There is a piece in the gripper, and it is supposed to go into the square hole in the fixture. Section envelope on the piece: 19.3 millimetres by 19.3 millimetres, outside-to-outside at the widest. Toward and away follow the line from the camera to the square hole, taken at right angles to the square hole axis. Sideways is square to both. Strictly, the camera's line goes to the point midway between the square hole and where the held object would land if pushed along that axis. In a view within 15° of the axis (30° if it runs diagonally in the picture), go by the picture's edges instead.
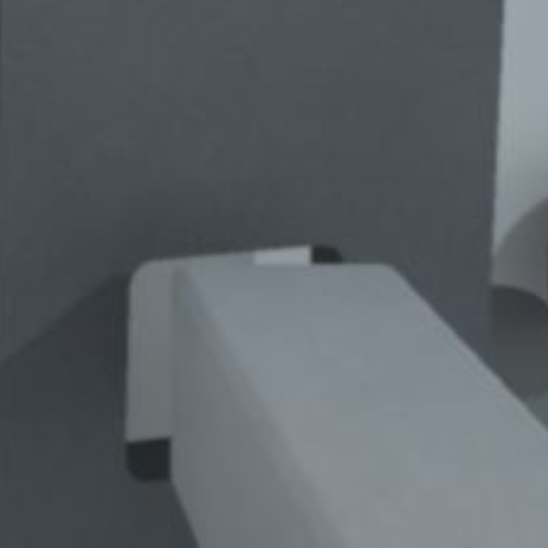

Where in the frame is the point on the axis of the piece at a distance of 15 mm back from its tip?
(353, 485)
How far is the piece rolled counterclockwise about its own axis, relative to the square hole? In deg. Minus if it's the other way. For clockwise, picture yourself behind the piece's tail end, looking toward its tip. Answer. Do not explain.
0
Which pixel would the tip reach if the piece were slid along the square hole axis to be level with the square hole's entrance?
(237, 323)
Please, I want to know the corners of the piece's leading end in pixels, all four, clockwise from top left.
(171, 264), (399, 264), (399, 493), (171, 493)
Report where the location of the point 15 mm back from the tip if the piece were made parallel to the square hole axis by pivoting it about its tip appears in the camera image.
(389, 499)
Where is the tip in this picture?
(285, 379)
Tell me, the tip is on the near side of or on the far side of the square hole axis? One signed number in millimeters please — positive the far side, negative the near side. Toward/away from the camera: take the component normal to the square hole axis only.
-3
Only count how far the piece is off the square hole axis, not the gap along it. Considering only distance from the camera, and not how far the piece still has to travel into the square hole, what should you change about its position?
Move it farther from the camera
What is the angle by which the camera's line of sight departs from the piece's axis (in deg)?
31°
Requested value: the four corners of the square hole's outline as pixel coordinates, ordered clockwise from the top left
(130, 262), (344, 243), (336, 459), (124, 485)
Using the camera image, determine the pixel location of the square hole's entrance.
(235, 363)
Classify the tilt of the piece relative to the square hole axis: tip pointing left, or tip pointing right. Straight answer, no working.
Right
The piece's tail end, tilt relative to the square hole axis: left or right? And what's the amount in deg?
Left, 5°
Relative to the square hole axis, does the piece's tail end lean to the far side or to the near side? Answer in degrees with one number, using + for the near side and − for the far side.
10
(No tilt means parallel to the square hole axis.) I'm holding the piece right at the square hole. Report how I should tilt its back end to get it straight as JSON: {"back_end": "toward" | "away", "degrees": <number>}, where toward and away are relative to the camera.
{"back_end": "away", "degrees": 10}
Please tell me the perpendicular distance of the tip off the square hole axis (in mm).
4 mm
